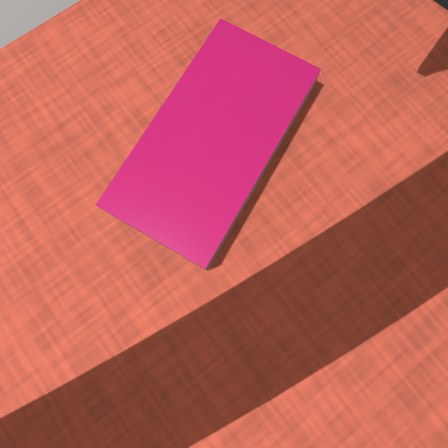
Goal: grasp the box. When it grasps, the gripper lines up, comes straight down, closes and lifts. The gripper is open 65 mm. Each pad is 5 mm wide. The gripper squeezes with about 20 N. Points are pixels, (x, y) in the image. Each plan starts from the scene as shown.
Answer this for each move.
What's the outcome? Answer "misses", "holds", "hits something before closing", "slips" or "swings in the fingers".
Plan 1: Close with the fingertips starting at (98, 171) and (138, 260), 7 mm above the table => slips
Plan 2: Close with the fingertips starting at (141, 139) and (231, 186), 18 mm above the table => hits something before closing
